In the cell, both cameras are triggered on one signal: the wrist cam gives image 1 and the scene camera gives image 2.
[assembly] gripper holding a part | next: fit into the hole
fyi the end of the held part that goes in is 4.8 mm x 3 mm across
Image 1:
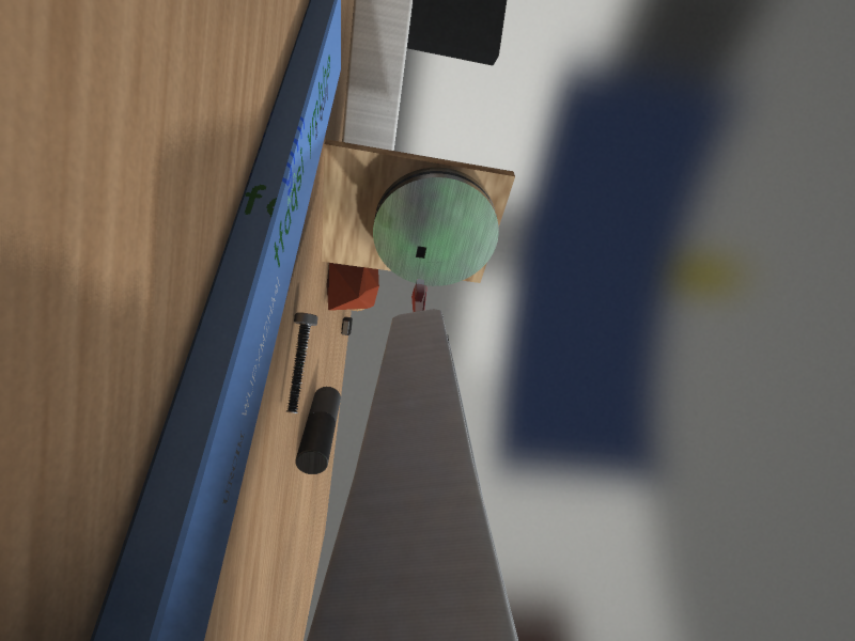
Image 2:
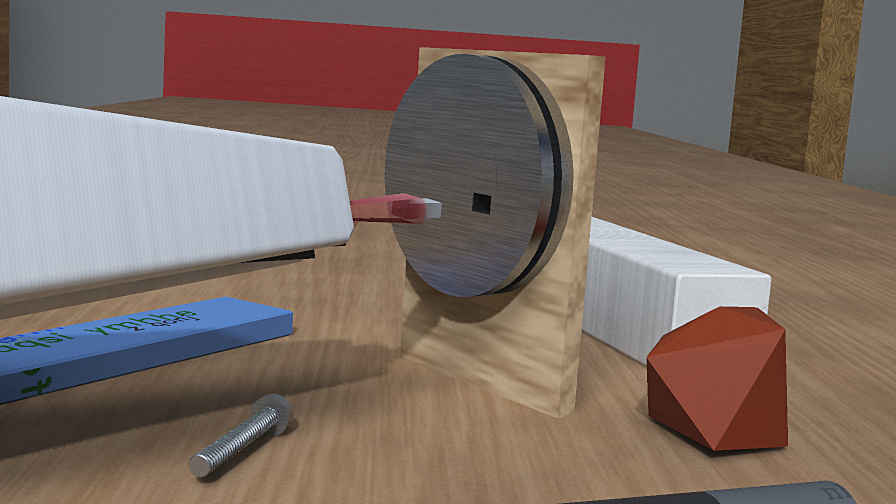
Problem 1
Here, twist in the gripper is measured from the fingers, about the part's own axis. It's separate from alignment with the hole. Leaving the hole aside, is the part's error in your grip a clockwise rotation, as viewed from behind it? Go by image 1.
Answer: Yes
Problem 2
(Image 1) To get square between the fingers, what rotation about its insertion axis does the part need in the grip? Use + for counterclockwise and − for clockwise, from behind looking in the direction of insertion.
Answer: 25°
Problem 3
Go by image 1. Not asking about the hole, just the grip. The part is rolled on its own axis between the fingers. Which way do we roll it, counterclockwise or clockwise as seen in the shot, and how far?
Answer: Counterclockwise, 25°
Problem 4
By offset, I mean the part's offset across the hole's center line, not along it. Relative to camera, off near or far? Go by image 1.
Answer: Far
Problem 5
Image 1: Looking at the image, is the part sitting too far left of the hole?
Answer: Yes
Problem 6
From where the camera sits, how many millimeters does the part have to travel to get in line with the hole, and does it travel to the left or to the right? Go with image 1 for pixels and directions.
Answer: 0.6 mm, to the right
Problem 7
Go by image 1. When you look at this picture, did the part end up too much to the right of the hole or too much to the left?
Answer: left
